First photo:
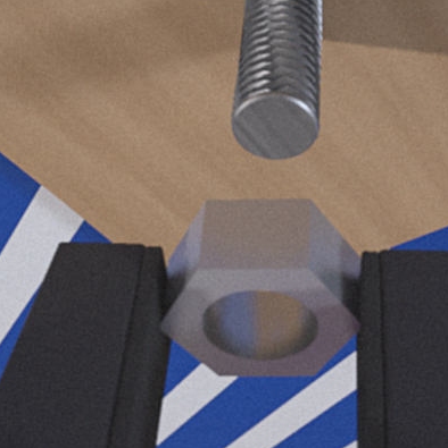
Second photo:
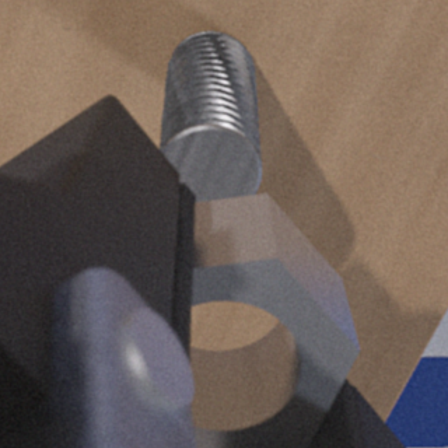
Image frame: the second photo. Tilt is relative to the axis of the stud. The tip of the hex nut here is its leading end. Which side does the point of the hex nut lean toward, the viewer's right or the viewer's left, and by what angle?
The viewer's left, 2°

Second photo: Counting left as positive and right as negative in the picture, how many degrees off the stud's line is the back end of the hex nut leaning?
-2°

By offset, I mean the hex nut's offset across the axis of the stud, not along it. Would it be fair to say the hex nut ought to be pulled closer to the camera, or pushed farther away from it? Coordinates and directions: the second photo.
pushed

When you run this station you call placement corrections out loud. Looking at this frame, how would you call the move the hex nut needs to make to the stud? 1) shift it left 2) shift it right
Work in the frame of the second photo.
1
